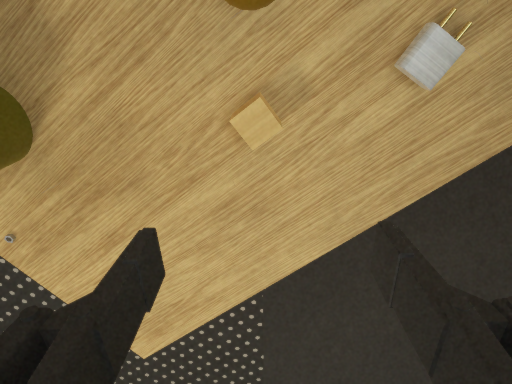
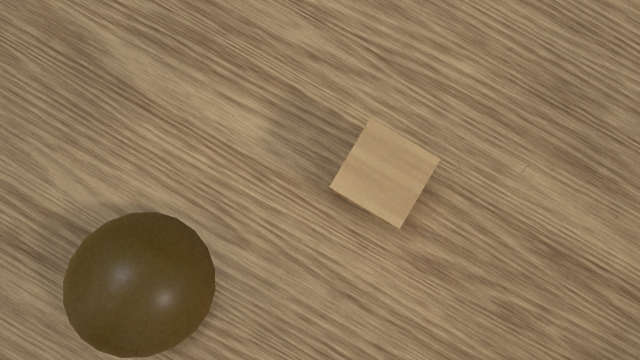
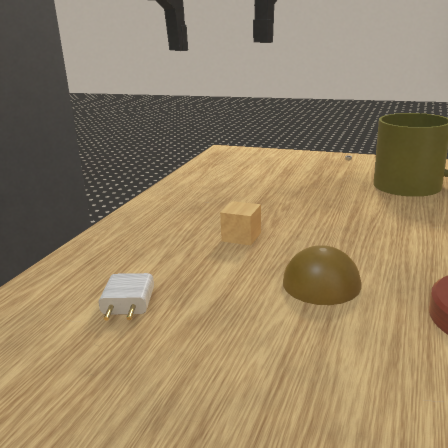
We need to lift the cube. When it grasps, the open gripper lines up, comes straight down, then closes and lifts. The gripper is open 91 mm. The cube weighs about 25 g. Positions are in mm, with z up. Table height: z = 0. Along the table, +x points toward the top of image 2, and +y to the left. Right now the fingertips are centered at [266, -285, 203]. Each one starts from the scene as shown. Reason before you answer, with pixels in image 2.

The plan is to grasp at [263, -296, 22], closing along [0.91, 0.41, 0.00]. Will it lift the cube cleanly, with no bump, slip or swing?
Open fingertips: [387, 67] and [470, 246]
Their height above the table: 22 mm
Way in: clear.
The fingers overlap it by 13 mm from their tips.
They meet a corner or a slope.
That's too steep for friction to hold.
Answer: No

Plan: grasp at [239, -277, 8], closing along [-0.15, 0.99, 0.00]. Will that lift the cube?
Open fingertips: [292, 221] and [474, 195]
Their height above the table: 8 mm
Way in: clear.
The fingers overlap it by 27 mm from their tips.
They meet a corner or a slope.
That's too steep for friction to hold.
Answer: No

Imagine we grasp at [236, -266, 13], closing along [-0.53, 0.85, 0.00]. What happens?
Open fingertips: [280, 265] and [440, 164]
Their height above the table: 13 mm
Way in: clear.
The fingers overlap it by 22 mm from their tips.
Width at the pads: 38 mm
Once gripped, the pads press on it about 5° from head-on.
Weight: about 25 g
Center of mass: [379, 175], 11 mm horizontally from the middle of where it's gripped
The pads can hold that.
Answer: It's held firmly, and lifts cleanly.

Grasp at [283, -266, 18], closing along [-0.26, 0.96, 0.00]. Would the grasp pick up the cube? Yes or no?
Open fingertips: [269, 141] and [455, 90]
Their height above the table: 18 mm
Way in: clear.
The fingers overlap it by 17 mm from their tips.
They meet a corner or a slope.
That's too steep for friction to hold.
Answer: No

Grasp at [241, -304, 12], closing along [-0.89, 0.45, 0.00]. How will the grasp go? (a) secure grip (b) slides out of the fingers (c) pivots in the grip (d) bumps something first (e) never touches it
Open fingertips: [397, 290] and [480, 122]
Their height above the table: 12 mm
Way in: clear.
Between the pads: nothing. They close 3 mm to the side of it.
Answer: e

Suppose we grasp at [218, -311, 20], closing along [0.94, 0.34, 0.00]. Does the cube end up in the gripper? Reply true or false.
Open fingertips: [427, 161] and [496, 348]
Their height above the table: 20 mm
Way in: a finger hits the cube at [406, 158].
Answer: false

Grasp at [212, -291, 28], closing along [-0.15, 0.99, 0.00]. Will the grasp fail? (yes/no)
Open fingertips: [318, 285] and [522, 254]
Their height above the table: 28 mm
Way in: clear.
Between the pads: nothing. They close 9 mm to the side of it.
Answer: yes

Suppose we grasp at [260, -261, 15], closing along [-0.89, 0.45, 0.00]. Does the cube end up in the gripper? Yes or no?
Open fingertips: [307, 251] and [392, 81]
Their height above the table: 15 mm
Way in: clear.
The fingers overlap it by 20 mm from their tips.
Width at the pads: 34 mm
Once gripped, the pads press on it head-on.
Weight: about 25 g
Center of mass: [379, 175], 13 mm horizontally from the middle of where it's gripped
The pads can hold that.
Answer: Yes
